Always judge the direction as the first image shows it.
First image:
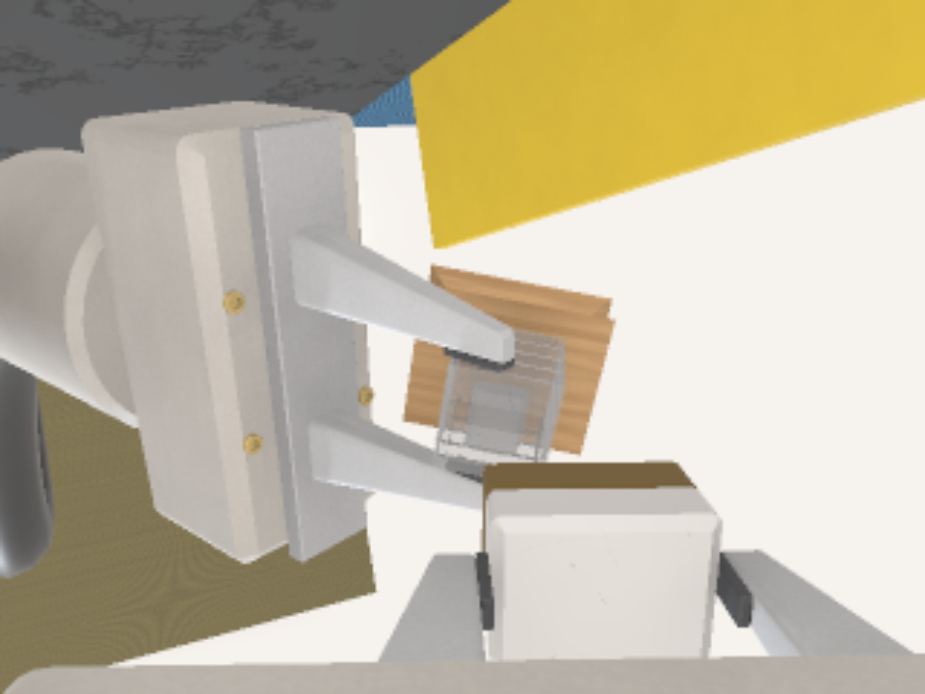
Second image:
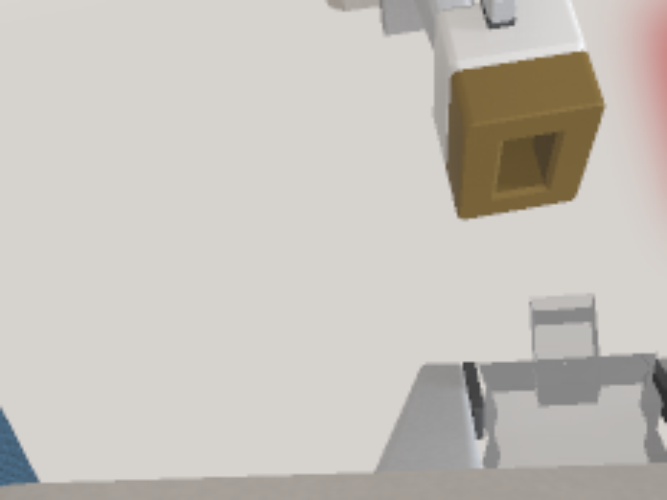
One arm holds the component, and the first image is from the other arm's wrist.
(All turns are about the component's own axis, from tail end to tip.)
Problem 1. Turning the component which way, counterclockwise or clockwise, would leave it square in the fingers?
counterclockwise

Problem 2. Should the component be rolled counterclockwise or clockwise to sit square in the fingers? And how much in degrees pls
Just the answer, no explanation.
counterclockwise, 10°
